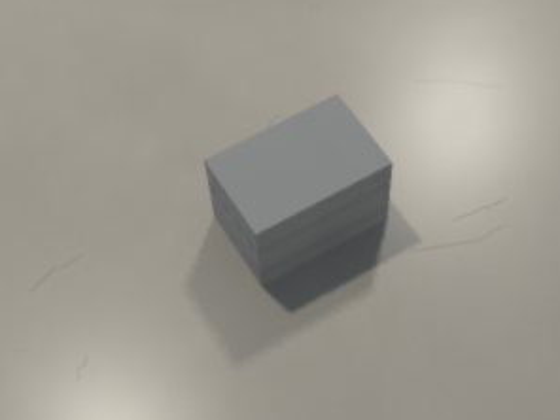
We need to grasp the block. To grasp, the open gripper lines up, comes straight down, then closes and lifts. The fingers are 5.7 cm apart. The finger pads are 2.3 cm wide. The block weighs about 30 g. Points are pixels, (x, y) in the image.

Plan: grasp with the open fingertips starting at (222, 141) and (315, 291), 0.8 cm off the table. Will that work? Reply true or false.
true
